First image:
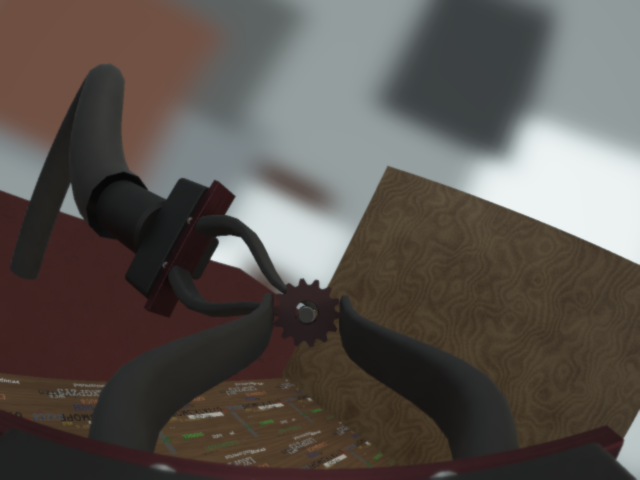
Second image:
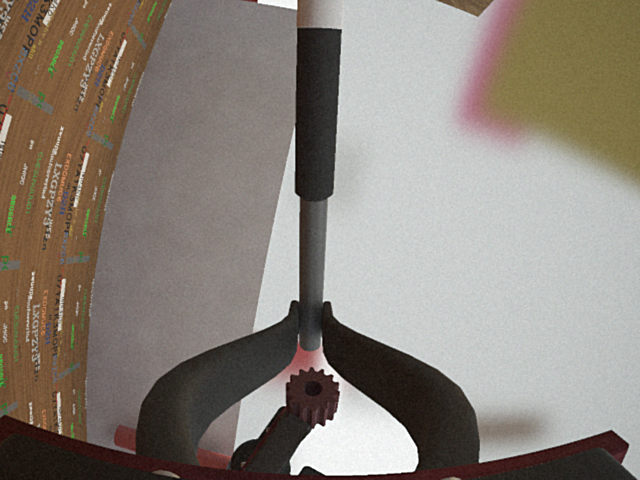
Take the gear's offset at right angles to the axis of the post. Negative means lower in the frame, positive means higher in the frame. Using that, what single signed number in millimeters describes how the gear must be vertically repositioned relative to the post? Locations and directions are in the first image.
-1.9 mm
